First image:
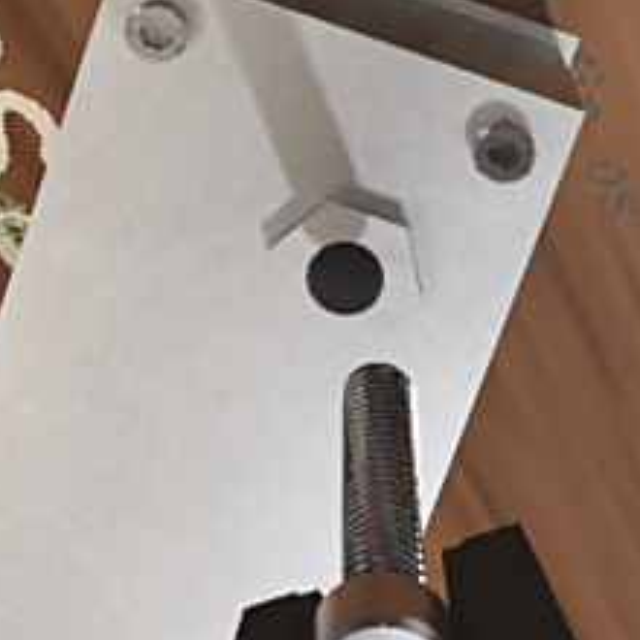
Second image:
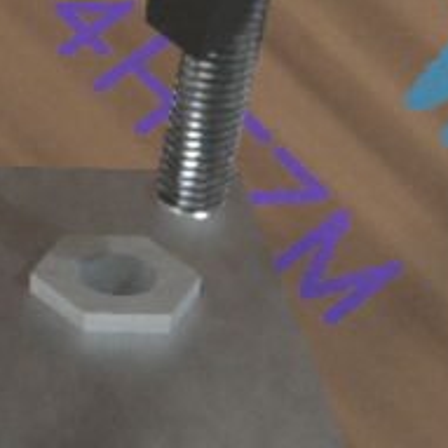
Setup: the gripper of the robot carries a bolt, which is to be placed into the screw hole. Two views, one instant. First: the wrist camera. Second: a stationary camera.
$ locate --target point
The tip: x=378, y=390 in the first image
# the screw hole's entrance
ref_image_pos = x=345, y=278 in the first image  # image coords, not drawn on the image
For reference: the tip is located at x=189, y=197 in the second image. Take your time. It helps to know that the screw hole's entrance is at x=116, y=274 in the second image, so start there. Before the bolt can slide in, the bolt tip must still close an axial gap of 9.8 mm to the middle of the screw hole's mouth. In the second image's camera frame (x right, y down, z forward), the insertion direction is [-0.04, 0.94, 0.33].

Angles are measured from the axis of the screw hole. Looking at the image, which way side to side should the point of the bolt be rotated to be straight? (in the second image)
Right
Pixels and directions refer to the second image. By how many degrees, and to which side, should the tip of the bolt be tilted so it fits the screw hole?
5° to the right
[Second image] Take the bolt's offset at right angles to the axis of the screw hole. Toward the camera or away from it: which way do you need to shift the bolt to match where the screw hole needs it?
Away
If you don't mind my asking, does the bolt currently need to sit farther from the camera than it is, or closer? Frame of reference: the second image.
farther
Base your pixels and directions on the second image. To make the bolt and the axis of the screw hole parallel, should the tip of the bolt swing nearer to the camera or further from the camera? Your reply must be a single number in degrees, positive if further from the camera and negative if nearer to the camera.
-7
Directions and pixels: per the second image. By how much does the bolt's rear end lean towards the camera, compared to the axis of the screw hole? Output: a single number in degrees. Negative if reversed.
7
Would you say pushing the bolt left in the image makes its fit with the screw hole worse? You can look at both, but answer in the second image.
No
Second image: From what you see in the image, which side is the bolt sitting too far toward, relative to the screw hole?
The right
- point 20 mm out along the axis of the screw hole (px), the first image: x=340, y=385
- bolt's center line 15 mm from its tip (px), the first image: x=381, y=513
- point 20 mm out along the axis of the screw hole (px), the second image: x=136, y=60
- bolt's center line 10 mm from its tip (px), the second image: x=210, y=97
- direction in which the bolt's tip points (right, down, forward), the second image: [-0.10, 0.89, 0.45]
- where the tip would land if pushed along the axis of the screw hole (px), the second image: x=178, y=301
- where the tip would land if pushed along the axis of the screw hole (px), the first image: x=378, y=338
